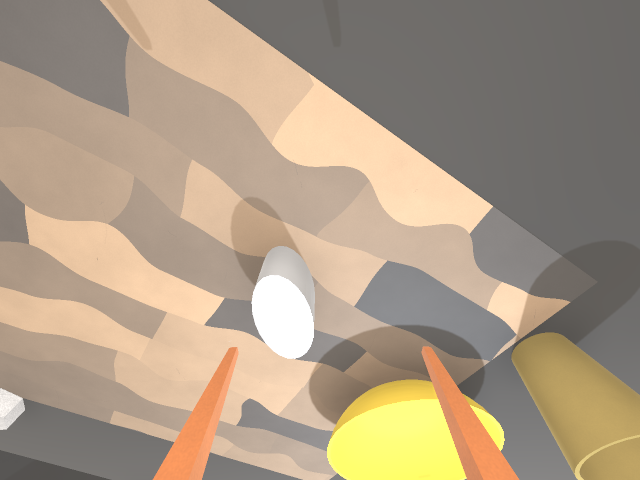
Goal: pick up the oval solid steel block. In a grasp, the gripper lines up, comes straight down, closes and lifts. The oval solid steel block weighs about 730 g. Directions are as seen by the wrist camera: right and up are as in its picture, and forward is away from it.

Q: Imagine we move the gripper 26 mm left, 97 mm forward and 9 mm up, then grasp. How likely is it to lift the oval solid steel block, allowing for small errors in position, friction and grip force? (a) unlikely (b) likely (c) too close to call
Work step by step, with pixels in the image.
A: Open fingertips: (242, 287) and (341, 286)
Their height above the table: 8 mm
Way in: clear.
The fingers overlap it by 29 mm from their tips.
Width at the pads: 40 mm
Once gripped, the pads press on it about 5° from head-on.
Weight: about 730 g
Center of mass: (286, 302), 6 mm horizontally from the middle of where it's gripped
The pads can hold that.
Answer: b

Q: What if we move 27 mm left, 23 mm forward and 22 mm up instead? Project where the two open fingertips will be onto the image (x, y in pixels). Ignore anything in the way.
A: (198, 287) and (351, 286)

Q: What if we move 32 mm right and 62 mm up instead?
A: (314, 202) and (498, 201)

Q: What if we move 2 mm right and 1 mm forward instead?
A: (242, 348) and (424, 347)

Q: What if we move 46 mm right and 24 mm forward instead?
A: (343, 330) and (495, 330)
